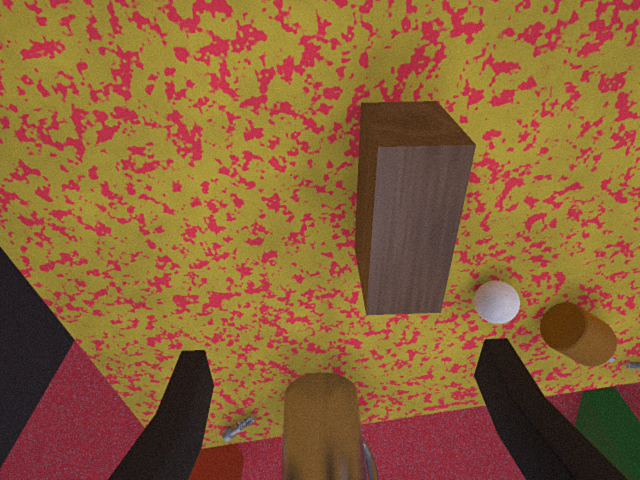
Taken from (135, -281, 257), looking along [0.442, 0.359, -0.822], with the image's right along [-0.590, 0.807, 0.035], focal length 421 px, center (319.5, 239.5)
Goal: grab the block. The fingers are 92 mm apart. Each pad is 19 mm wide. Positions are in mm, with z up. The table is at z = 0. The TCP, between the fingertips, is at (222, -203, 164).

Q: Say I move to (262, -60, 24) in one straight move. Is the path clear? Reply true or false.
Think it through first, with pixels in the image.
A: Path of the gripper's tip: (345, 363) to (442, 313)
Height above the table: 164 mm to 24 mm
After 191 mm, a finger hits the ball at (504, 315).
Answer: false

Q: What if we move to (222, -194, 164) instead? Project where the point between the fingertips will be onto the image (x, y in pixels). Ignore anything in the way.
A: (365, 372)

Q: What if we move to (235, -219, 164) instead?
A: (286, 366)
